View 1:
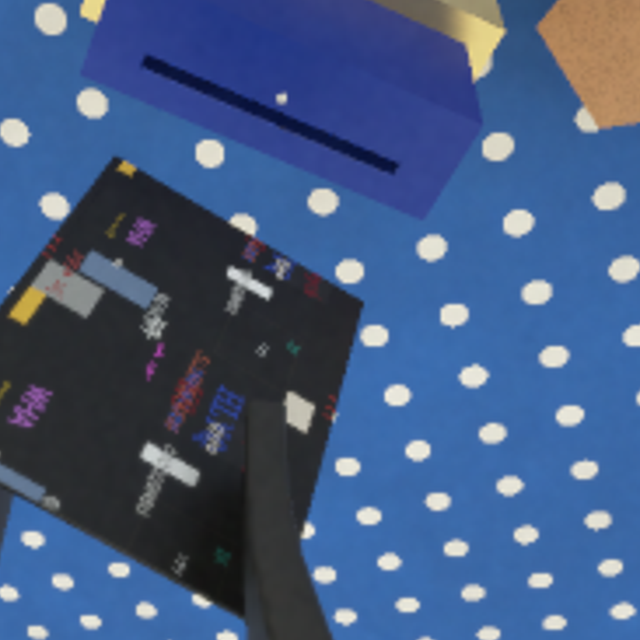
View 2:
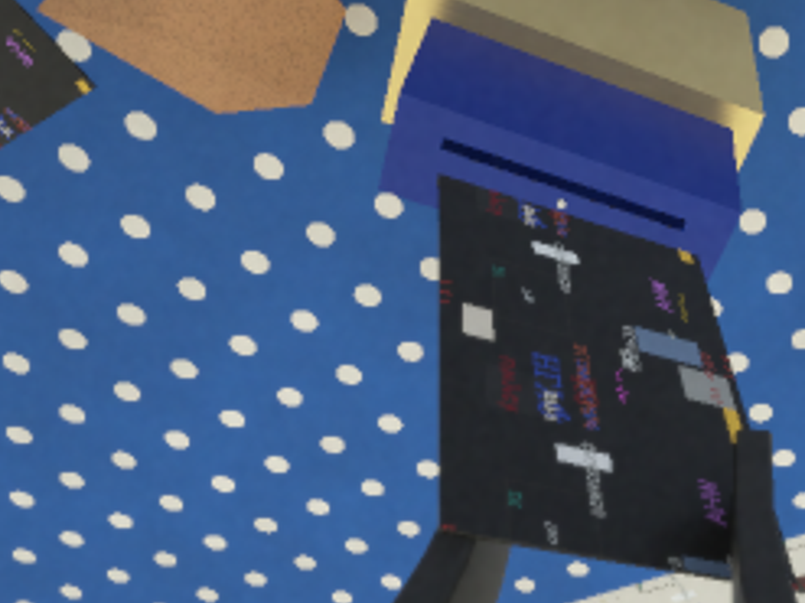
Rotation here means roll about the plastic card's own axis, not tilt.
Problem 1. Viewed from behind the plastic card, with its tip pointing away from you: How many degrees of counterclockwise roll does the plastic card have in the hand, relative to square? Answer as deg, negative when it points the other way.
-27

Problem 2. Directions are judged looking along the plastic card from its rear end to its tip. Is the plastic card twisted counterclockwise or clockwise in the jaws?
Clockwise

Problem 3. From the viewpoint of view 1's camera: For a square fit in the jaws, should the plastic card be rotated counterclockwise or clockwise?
Counterclockwise

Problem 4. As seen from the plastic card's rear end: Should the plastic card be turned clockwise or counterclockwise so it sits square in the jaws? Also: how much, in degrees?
Counterclockwise, 27°
